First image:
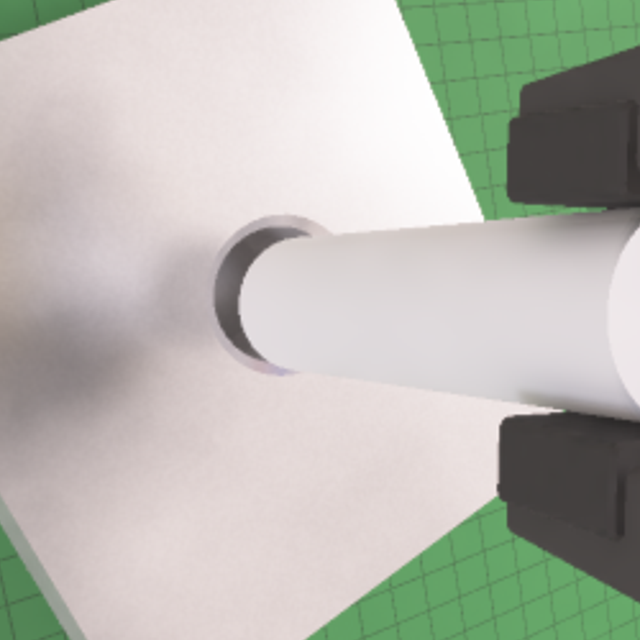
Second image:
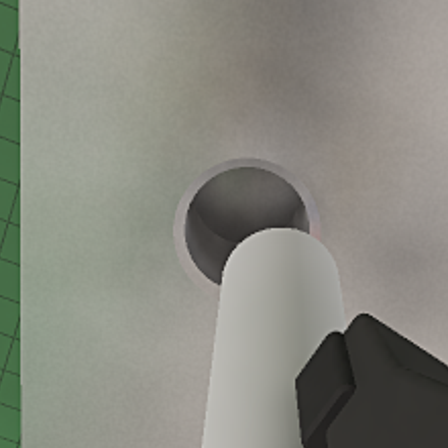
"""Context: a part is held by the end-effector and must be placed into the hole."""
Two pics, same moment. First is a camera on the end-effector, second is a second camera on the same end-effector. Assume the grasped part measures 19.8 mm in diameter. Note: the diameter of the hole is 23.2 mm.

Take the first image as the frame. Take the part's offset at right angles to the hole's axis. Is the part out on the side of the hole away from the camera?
No
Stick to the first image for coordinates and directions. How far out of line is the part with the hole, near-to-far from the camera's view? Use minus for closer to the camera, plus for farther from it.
-6.4 mm
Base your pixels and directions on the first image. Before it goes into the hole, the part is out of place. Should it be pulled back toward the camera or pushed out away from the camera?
Pushed out
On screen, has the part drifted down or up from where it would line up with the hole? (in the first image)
Down
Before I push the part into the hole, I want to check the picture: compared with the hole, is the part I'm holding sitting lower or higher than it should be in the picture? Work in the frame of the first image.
lower
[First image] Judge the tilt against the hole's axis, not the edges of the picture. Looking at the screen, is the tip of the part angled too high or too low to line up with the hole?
Too low
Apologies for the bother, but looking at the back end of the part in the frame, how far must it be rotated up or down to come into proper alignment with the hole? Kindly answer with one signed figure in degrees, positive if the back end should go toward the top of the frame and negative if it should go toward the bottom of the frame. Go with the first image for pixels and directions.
-2°
